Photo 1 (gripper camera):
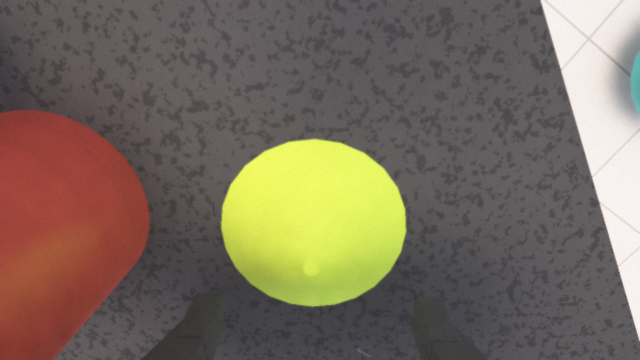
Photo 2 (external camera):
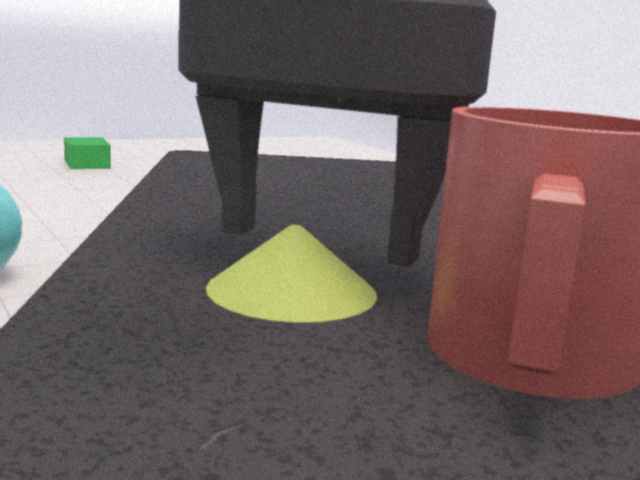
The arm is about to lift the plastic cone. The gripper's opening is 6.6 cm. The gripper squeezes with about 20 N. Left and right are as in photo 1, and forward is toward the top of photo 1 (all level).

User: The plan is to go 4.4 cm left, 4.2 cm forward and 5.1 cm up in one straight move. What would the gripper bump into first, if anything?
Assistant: The mug
